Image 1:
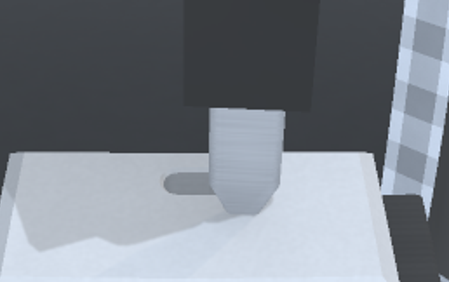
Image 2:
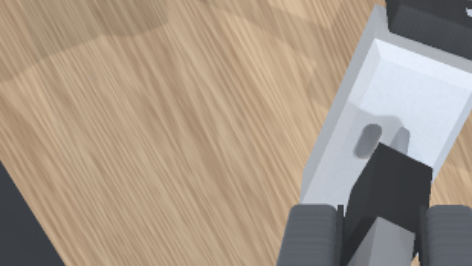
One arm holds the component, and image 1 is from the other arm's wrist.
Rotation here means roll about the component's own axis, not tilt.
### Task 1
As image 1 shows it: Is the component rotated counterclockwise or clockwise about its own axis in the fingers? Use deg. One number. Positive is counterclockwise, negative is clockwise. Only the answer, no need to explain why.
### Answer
-26
